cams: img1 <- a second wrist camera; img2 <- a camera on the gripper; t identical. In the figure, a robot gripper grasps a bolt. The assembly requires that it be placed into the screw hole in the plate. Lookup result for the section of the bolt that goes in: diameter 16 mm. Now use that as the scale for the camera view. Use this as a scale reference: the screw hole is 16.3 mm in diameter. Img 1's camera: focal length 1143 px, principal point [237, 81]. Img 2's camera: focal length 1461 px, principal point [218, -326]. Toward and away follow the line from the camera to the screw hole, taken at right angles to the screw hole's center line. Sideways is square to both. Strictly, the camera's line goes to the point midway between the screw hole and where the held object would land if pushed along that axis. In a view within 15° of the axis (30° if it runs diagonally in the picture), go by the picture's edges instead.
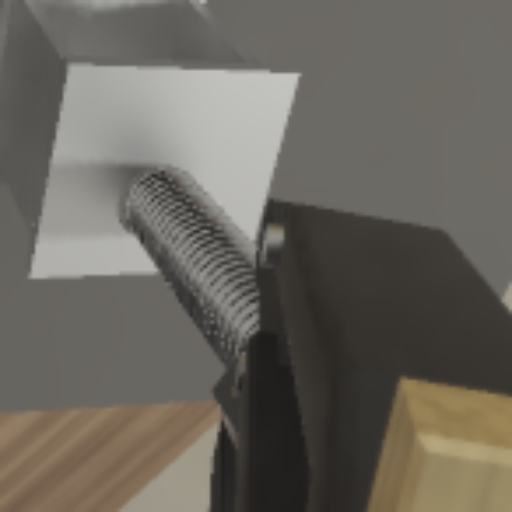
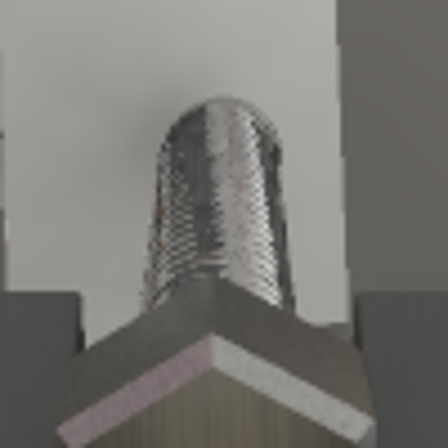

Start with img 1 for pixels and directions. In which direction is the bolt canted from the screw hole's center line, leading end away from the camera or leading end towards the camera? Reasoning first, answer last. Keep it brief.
Leading end at [163, 204]
30 mm back along its center line: [217, 272]
If it were straight, that would be at [224, 296]
The difference has a component of 22.6 px towards the camera
At about 4.35 px/mm, that's 22.6 / 4.35 = 5.2 mm
Its rear end leans asin(5.2 / 30) = 10° that way, so its leading end points away from the camera
So: away
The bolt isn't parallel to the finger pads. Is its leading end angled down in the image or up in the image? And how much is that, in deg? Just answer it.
0°
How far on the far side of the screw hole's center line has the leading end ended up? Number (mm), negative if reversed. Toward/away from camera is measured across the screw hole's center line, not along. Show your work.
Img 1: leading end at [163, 204], screw hole at [158, 202]
Img 2: leading end at [218, 160], screw hole at [221, 158]
Let g be the gap along the axis, d the offset away from img 1's camera, and s the offset to the right in img 1
s ≈ 0.7 mm
In img 1 it looks 0.8 mm out along the axis: 0.62 g + 0.78 d = 0.8
In img 2 it looks -0.5 mm across the axis (right is positive): 0.99 d - 0.17 s = -0.5
Solving: g = 1.8 mm, d = -0.4 mm
So: -0.4
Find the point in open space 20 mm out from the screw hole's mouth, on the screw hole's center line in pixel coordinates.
[196, 261]
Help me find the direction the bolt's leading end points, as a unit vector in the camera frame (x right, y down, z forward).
[-0.35, -0.28, 0.89]
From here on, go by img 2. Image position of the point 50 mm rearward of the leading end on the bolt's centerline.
[217, 343]
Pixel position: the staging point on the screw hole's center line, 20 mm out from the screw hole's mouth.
[248, 203]
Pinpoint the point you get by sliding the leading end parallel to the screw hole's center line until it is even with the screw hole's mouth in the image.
[215, 157]
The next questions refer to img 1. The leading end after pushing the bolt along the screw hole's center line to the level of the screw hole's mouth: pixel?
[160, 199]
